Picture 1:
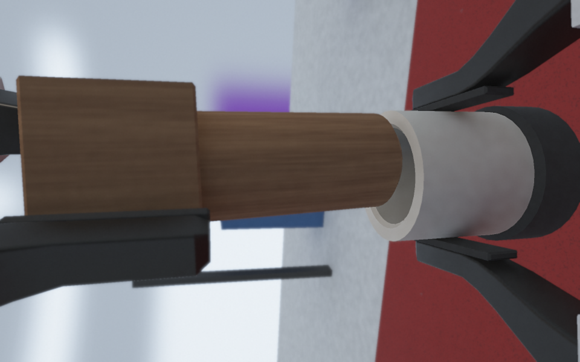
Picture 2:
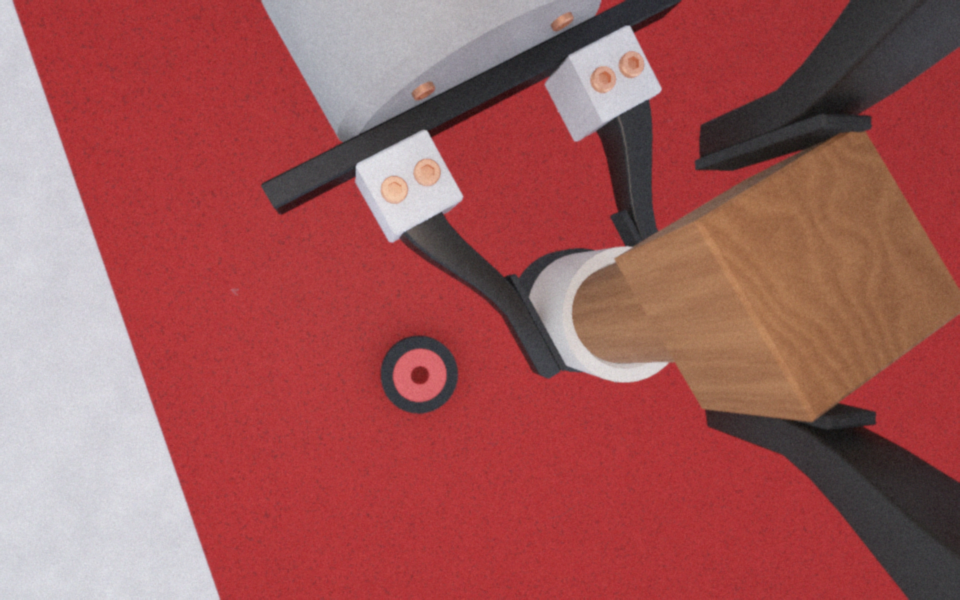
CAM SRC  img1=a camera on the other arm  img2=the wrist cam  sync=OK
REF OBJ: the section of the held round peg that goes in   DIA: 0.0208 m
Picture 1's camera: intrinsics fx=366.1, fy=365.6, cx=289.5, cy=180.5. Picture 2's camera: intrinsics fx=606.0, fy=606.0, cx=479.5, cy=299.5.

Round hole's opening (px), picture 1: [386, 176]
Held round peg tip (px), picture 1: [378, 160]
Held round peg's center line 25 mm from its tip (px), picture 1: [272, 164]
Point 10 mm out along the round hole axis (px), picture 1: [346, 177]
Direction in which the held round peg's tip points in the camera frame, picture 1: [0.94, -0.05, 0.35]
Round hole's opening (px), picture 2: [626, 314]
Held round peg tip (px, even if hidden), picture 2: [615, 315]
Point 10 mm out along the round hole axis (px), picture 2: [648, 316]
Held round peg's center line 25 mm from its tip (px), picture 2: [671, 302]
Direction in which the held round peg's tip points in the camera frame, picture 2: [-0.18, 0.11, 0.98]
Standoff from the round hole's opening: 3.1 mm
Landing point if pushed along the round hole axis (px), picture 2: [609, 314]
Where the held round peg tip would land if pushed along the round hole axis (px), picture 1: [390, 159]
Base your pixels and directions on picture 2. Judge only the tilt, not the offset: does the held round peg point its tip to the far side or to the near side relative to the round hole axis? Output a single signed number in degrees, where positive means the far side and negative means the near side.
3.1
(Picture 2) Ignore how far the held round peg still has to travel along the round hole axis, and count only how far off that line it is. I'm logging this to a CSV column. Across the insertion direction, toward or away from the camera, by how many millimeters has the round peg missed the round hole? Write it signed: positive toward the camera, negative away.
4.2
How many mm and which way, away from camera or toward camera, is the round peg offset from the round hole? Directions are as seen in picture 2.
4.2 mm toward the camera.
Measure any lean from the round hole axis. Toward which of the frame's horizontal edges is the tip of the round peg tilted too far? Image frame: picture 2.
Toward the bottom edge
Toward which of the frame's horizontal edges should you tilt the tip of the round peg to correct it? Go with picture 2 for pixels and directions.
Toward the top edge
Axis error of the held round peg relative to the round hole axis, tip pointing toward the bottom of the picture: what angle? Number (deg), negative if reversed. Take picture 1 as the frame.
-1.4
